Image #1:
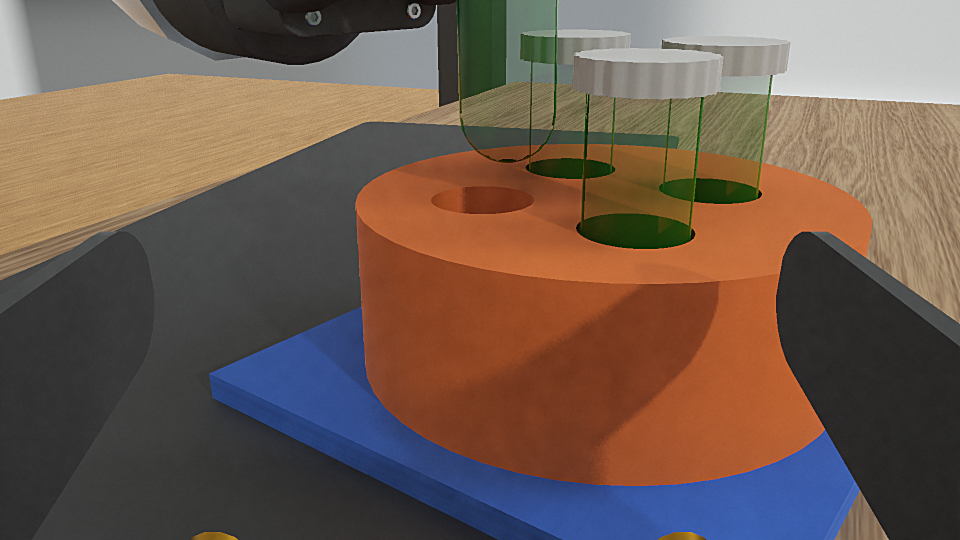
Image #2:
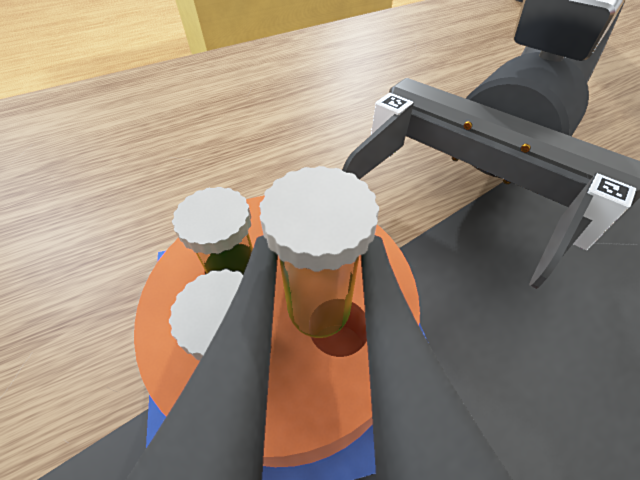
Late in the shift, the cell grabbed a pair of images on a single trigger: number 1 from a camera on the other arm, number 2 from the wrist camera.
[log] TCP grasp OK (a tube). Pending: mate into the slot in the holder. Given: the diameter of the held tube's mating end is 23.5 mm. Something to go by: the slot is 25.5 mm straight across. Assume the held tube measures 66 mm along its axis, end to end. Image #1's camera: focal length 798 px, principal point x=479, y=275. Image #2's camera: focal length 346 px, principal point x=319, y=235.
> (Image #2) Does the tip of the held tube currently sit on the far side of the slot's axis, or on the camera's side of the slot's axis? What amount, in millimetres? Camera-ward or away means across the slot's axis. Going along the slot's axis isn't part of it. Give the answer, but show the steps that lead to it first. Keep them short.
Image #2: leading end at x=319, y=318, slot at x=339, y=326
Image #1: leading end at x=507, y=161, slot at x=482, y=199
Let g be the gap along the axis, d the offset away from image #2's camera, and s the offset to the right in image #2
s ≈ -8.2 mm
In image #2 it looks 2.4 mm out along the axis: 0.39 g + 0.92 d + 0.07 s = 2.4
In image #1 it looks 9.5 mm out along the axis: 0.96 g - 0.21 d - 0.16 s = 9.5
Solving: g = 8.5 mm, d = -0.4 mm
So: Camera's side, 0.4 mm
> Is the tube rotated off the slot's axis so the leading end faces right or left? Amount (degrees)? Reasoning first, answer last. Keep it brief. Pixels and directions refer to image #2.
Leading end at x=319, y=318
50 mm back along its center line: x=319, y=244
If it were straight, that would be at x=316, y=244
The difference has a component of 2.9 px right
At about 3.53 px/mm, that's 2.9 / 3.53 = 0.8 mm
Its top leans asin(0.8 / 50) = 1° that way, so its leading end points left
So: Left, 1 degree
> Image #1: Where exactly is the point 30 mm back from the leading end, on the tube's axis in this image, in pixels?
x=507, y=35
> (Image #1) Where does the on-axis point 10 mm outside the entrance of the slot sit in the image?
x=482, y=159
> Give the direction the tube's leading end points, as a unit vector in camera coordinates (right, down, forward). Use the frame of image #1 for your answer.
[0.02, 0.93, 0.37]
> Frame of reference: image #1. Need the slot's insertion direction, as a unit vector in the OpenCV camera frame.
[0.00, 0.93, 0.36]
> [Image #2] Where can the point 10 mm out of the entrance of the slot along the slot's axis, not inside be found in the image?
x=339, y=316
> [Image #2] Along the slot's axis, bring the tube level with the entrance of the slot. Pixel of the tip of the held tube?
x=319, y=326
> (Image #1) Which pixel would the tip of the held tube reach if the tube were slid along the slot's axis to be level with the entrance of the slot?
x=507, y=193
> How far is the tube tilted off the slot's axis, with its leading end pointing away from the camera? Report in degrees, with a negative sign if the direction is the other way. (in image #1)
1
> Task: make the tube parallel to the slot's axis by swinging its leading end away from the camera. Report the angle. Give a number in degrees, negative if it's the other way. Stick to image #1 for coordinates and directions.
-1
